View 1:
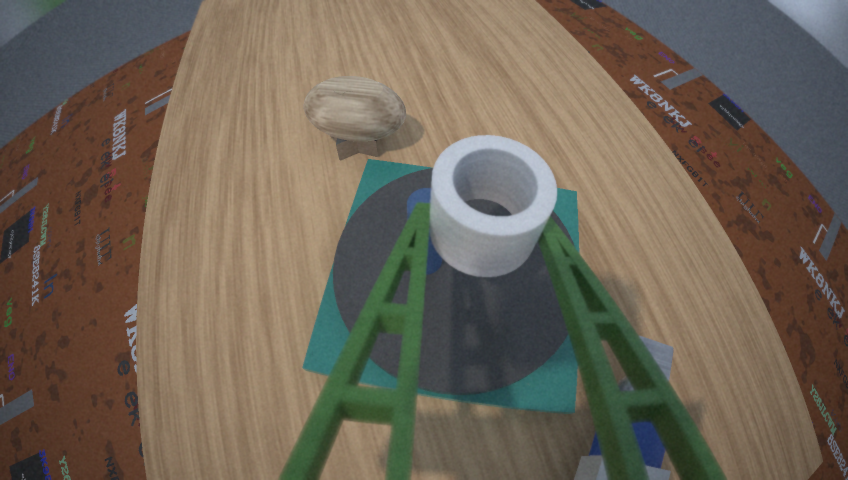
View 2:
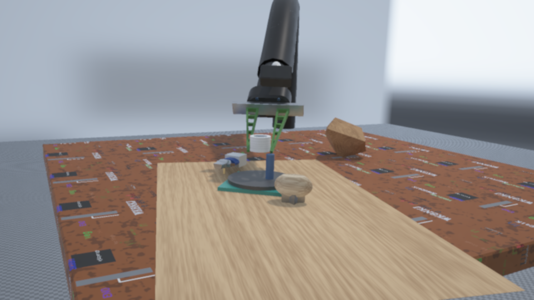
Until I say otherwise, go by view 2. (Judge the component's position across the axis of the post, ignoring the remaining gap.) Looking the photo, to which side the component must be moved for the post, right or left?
Right

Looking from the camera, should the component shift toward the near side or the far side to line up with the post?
Near side
